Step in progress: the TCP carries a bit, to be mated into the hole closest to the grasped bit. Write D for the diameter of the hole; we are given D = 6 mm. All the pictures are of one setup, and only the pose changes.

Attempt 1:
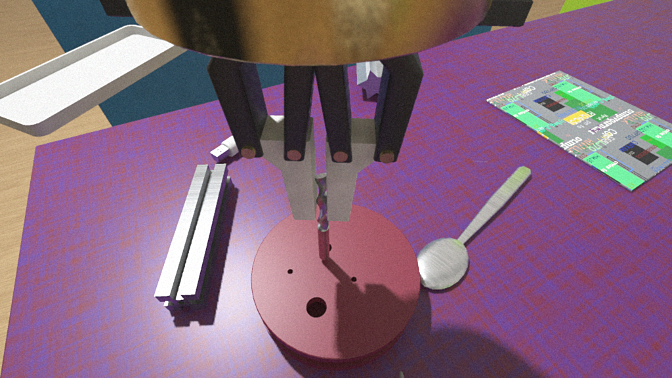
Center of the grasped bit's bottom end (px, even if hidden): (324, 255)
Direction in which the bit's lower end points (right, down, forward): [-0.01, 0.67, 0.75]
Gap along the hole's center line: 2.9 mm

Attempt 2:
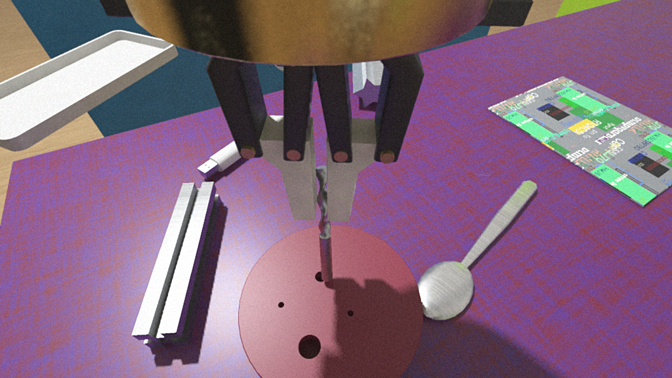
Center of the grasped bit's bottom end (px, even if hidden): (327, 278)
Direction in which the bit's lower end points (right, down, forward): [0.02, 0.87, 0.49]
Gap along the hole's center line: 3.0 mm
